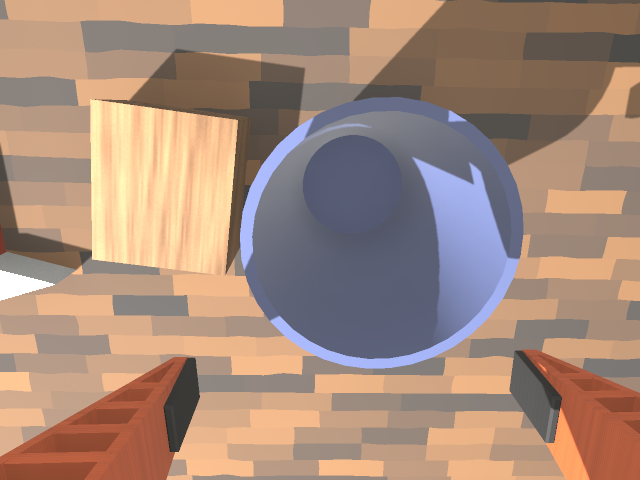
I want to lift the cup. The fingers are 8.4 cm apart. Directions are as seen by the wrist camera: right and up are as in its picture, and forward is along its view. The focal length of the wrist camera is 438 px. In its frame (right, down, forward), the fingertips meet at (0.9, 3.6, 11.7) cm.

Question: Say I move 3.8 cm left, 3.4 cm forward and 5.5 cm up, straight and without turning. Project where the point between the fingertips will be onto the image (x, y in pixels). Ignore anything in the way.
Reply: (238, 185)

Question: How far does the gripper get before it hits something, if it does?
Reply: All the way
